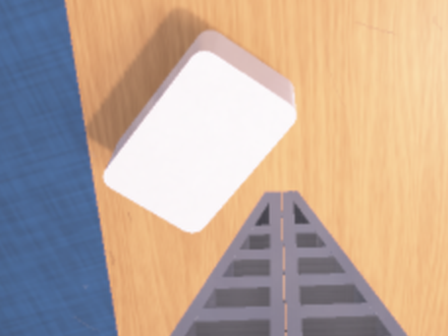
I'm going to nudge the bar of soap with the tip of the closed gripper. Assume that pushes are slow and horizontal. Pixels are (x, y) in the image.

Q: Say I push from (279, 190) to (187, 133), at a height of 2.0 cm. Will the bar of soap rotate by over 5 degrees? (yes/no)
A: no
